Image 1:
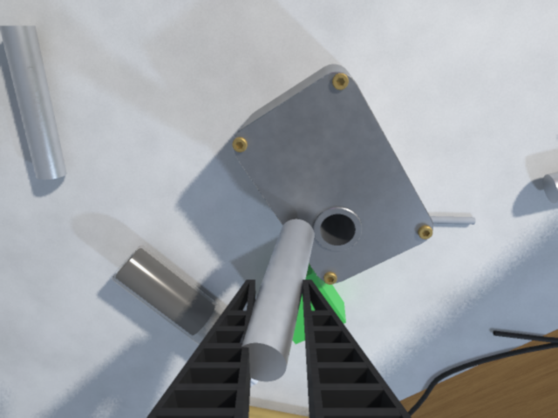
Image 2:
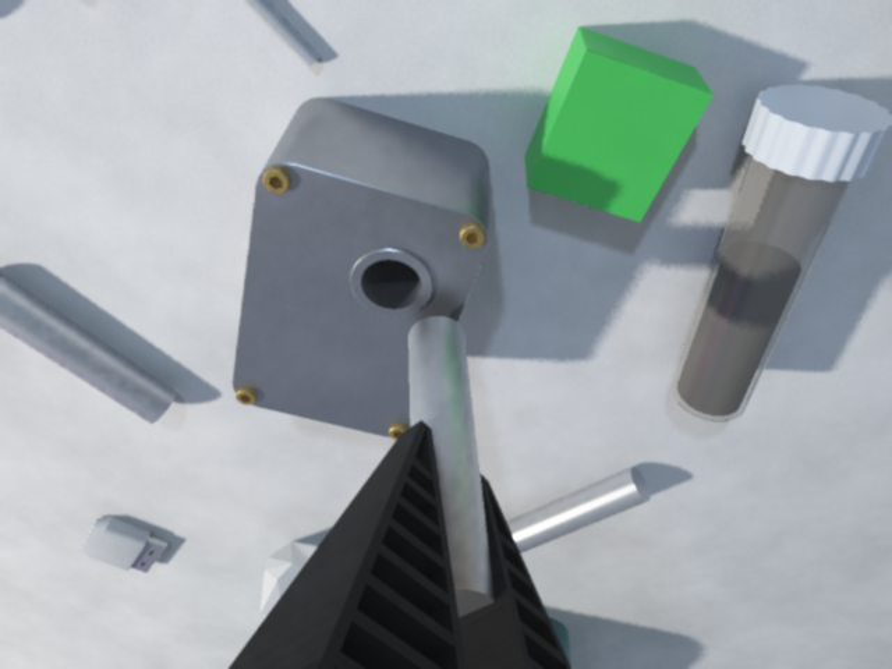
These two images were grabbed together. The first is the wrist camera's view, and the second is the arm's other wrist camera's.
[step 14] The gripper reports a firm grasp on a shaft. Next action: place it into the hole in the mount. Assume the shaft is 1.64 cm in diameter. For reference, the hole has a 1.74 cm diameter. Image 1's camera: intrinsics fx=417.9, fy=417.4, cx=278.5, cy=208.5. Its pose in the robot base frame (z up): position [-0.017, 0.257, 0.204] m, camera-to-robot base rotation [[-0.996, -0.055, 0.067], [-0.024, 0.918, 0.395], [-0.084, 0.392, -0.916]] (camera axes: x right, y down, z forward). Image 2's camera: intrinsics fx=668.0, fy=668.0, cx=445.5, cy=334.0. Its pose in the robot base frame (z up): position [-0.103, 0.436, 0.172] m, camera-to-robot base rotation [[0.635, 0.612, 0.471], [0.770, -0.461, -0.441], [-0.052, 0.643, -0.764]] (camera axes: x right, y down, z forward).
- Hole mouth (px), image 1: [337, 229]
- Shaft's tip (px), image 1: [297, 234]
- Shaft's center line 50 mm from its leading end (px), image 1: [278, 299]
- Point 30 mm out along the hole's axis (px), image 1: [340, 260]
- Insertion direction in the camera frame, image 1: [0.08, -0.39, 0.92]
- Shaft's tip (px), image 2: [436, 337]
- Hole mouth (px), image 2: [391, 285]
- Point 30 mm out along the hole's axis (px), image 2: [377, 355]
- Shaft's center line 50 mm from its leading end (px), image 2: [445, 479]
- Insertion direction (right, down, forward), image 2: [0.05, -0.64, 0.76]
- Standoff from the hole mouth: 5.3 mm
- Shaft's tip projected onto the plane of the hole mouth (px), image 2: [437, 325]
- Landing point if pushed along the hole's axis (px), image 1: [297, 229]
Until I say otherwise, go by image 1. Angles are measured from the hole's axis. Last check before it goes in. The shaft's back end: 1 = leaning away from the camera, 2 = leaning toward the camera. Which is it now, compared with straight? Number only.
1
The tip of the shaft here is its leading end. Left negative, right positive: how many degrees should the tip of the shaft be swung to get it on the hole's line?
-5.7°
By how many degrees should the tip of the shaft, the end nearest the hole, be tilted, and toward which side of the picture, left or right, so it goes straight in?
5.7° to the left
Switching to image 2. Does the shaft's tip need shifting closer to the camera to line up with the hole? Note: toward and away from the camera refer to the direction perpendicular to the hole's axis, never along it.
Yes
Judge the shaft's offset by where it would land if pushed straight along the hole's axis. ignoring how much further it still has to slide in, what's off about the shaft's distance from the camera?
it's too far
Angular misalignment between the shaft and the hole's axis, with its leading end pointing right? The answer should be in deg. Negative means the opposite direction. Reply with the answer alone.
-6.4
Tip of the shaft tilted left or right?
Left
